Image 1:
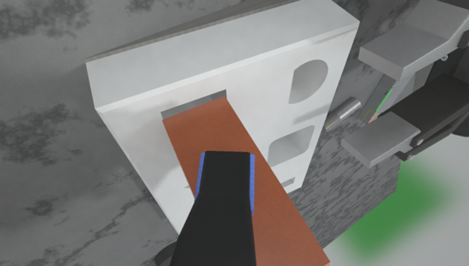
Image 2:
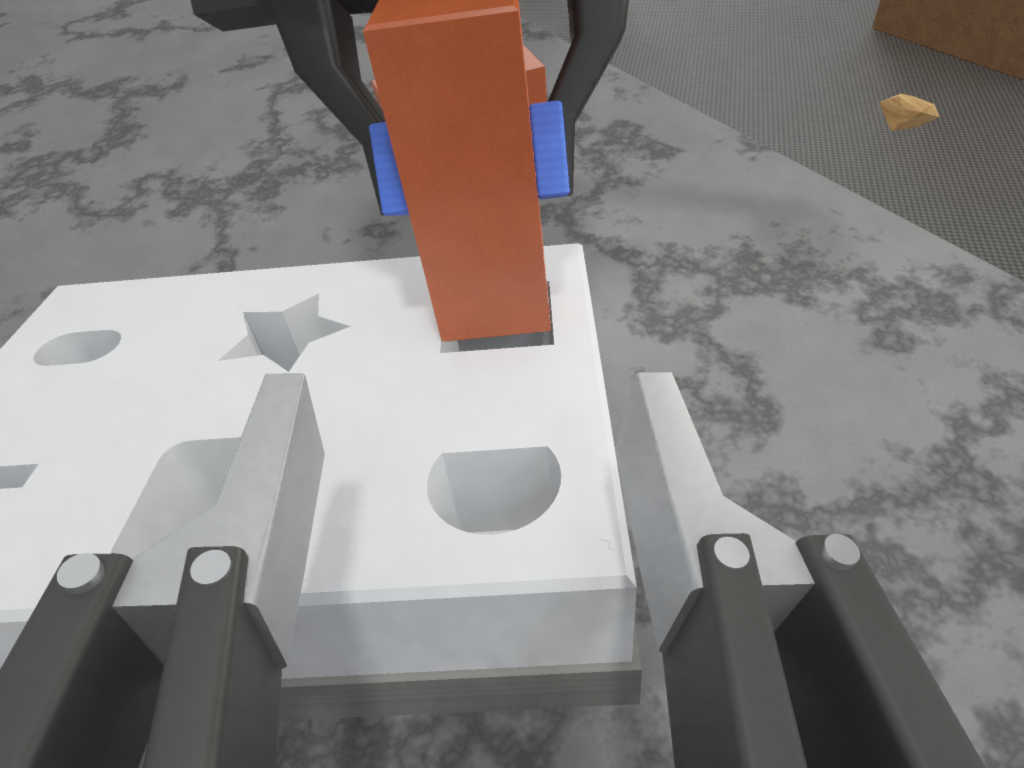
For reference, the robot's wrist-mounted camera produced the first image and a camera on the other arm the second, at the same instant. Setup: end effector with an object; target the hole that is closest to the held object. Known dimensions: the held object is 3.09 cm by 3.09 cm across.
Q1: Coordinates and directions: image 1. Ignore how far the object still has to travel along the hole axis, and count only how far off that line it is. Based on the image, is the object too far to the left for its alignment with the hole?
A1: Yes

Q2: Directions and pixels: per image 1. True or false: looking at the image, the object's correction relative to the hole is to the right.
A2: True

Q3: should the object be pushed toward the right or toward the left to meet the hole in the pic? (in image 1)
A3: toward the right

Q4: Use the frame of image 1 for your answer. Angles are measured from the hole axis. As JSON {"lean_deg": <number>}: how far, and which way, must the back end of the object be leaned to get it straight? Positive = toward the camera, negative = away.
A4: {"lean_deg": 2}

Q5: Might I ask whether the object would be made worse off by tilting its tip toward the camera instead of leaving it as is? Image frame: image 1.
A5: Yes

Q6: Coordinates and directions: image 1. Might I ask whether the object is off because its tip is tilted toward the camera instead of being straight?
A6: Yes
